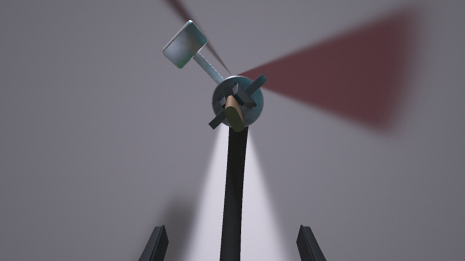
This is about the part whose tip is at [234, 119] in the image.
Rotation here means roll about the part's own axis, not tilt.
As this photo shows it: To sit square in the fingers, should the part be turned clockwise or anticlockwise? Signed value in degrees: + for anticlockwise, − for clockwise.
14

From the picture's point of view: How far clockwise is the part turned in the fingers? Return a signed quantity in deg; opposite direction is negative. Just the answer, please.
14

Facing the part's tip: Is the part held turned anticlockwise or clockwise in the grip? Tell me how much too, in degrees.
Clockwise, 14 degrees
